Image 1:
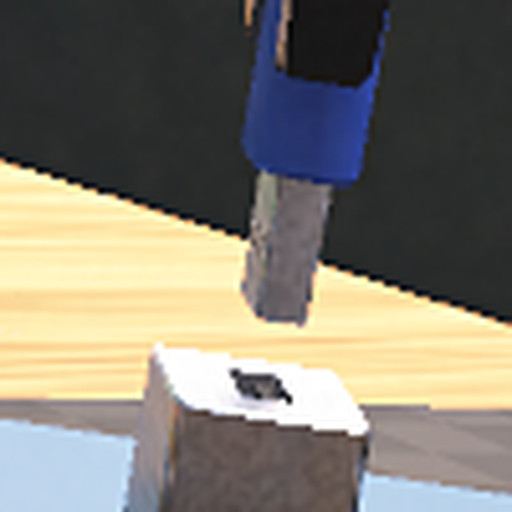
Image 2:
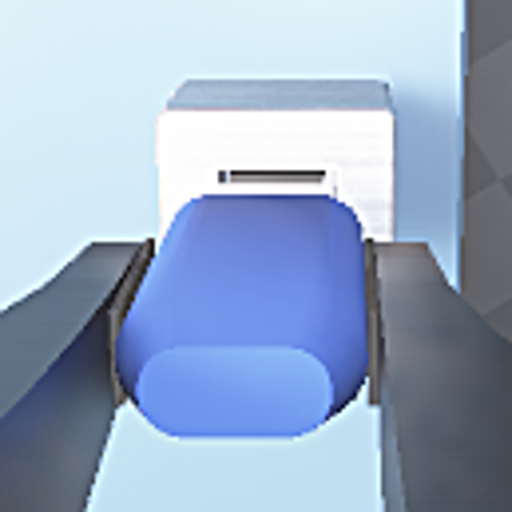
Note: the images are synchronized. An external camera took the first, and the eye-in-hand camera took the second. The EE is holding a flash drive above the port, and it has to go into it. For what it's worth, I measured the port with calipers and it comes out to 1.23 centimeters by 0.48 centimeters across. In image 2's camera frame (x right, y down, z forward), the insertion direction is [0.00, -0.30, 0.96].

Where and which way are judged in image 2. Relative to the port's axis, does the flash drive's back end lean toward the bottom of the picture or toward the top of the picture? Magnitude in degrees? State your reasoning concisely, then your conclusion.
Tip at [273, 206]
30 mm back along its center line: [253, 302]
If it were straight, that would be at [253, 303]
The difference has a component of 0.3 px toward the top of the picture
At about 12.17 px/mm, that's 0.3 / 12.17 = 0.0 mm
Its back end leans asin(0.0 / 30) = 0° that way
So: 0°
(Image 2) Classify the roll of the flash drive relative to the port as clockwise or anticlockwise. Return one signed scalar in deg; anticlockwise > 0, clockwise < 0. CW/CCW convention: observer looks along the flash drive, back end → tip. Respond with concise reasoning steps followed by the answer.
Across its tip, its midline runs from [212, 206] to [334, 206]
Matched to the port, that would run from [212, 206] to [334, 206]
So it's rolled about 0°
So: 0
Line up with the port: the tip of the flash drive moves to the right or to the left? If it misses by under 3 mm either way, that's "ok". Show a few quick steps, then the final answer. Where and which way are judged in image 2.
Tip at [273, 206], port at [276, 190]
Gap along the axis ≈ 6.3 mm
Pushed straight in, it lands at [276, 191]
Its miss has a component of 0.5 px to the left
Scale that way ≈ 9.75 px/mm
Offset = 0.5 / 9.75 = 0.1 mm
So: ok
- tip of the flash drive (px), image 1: [272, 311]
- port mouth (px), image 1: [259, 386]
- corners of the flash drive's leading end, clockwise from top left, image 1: [238, 294], [290, 302], [307, 328], [254, 320]
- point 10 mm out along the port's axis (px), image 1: [280, 267]
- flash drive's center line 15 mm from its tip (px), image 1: [304, 130]
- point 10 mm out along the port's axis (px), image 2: [271, 215]
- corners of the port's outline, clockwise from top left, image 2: [216, 168], [336, 168], [336, 213], [217, 213]
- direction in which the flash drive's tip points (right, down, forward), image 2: [0.00, -0.30, 0.96]
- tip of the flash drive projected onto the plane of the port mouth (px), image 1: [259, 386]
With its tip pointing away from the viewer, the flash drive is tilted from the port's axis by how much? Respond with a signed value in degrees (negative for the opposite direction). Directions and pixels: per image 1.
0
